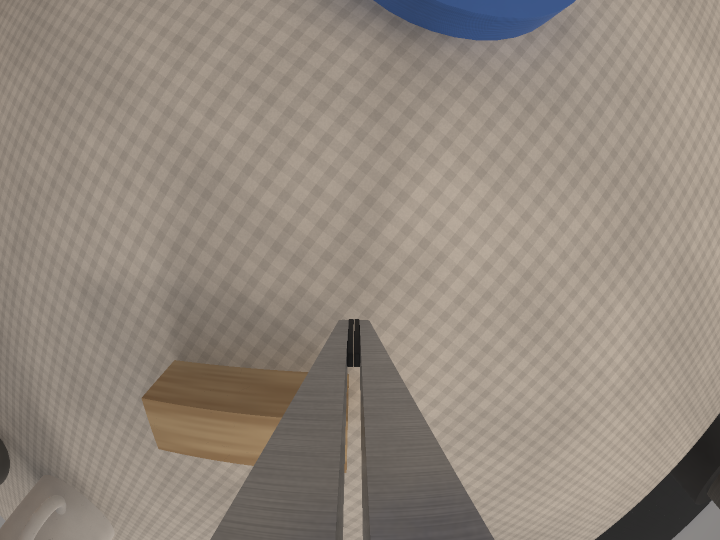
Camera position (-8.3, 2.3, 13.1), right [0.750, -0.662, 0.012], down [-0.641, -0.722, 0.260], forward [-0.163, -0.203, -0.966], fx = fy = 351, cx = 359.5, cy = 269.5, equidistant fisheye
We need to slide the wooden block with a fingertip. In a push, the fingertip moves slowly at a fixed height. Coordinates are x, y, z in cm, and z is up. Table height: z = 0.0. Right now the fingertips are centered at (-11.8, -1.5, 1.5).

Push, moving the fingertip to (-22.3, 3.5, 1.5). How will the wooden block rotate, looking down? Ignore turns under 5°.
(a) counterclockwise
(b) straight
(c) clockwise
b

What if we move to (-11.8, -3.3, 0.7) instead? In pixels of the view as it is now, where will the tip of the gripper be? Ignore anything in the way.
(383, 346)

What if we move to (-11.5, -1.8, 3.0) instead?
(366, 345)

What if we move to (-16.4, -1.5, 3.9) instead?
(255, 430)

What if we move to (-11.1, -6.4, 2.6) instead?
(451, 409)

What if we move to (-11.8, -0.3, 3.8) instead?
(324, 327)

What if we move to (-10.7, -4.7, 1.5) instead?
(430, 362)
